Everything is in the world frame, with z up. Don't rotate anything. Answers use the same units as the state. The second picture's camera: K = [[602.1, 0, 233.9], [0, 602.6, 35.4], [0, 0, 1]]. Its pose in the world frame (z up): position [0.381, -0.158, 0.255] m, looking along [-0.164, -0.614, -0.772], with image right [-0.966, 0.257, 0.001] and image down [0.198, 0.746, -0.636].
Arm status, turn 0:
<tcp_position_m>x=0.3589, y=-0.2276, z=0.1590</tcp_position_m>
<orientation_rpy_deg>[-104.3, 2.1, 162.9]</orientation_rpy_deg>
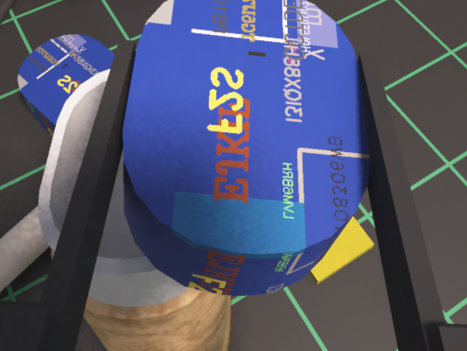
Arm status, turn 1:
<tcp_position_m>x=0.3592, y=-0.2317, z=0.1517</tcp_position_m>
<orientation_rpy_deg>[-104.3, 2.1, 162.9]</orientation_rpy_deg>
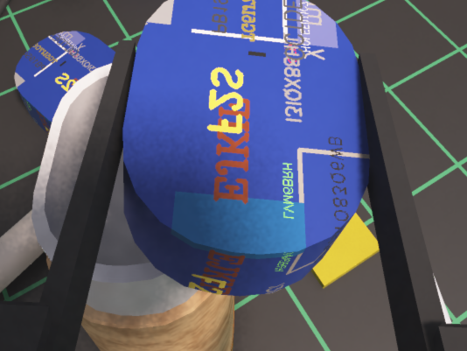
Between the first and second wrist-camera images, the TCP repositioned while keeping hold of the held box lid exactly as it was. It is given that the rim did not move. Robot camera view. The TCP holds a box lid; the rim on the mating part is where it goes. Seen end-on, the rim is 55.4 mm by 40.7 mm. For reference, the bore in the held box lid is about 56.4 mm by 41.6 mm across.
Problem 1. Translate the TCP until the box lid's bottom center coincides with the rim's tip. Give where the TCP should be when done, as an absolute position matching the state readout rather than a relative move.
x=0.3811, y=-0.2385, z=0.1485
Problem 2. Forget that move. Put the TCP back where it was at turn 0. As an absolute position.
x=0.3589, y=-0.2276, z=0.1590
